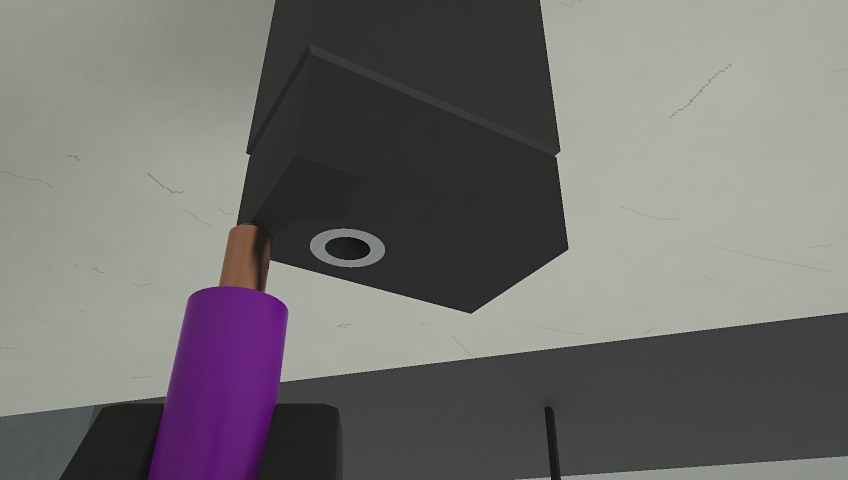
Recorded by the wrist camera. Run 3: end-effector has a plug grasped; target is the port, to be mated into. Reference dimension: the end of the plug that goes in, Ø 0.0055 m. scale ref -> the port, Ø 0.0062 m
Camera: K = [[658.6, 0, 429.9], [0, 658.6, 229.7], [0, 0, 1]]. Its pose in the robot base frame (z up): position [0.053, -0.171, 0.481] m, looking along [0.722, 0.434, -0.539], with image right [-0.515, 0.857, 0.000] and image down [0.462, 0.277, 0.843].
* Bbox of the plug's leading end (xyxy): [236, 222, 267, 238]
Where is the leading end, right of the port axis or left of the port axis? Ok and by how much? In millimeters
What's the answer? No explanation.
12.6 mm left
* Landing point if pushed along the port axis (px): [253, 222]
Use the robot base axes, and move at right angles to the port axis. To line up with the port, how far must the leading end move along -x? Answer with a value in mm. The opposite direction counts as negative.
0.3
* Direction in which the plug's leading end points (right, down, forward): [0.00, -0.84, 0.54]
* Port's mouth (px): [347, 248]
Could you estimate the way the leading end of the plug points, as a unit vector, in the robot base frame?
[0.00, 0.00, -1.00]
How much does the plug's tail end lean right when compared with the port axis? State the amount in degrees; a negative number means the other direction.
0
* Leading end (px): [252, 231]
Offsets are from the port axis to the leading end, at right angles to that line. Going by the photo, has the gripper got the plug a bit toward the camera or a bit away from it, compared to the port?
A bit toward the camera, 3.8 mm.
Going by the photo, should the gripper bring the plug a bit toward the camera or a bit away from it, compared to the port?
A bit away from the camera, 3.8 mm.
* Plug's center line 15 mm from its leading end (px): [233, 340]
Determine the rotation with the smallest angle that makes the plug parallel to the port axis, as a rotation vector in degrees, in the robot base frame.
[0, 0, 0]
